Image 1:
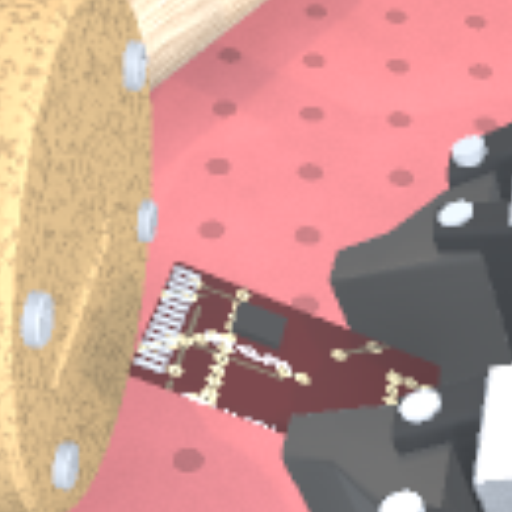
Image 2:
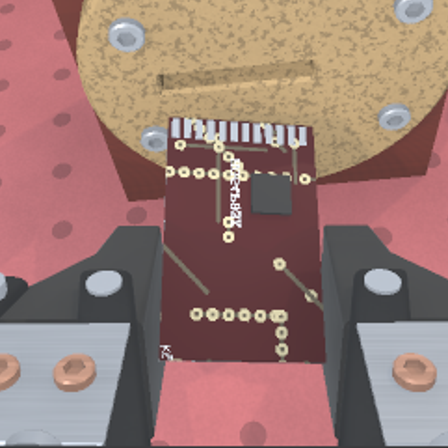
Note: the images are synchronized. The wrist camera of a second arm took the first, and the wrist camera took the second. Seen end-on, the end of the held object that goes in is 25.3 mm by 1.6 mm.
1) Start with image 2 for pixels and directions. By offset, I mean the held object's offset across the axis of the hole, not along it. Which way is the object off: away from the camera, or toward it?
away
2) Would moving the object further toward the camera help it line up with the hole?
Yes
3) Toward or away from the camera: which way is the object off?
Away from the camera
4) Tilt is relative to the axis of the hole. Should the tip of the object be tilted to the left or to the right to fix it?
The tip should be tilted to the left.
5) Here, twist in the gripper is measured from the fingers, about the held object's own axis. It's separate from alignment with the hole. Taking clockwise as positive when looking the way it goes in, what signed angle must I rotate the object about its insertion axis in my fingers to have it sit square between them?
-10°
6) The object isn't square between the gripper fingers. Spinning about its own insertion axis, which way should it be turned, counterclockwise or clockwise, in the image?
counterclockwise
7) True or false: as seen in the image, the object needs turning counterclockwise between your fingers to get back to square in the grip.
True
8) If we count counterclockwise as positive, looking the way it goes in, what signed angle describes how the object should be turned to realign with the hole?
14°
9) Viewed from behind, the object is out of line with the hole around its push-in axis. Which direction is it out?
Clockwise
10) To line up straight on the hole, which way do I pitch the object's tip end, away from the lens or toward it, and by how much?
Away from the lens, 15°
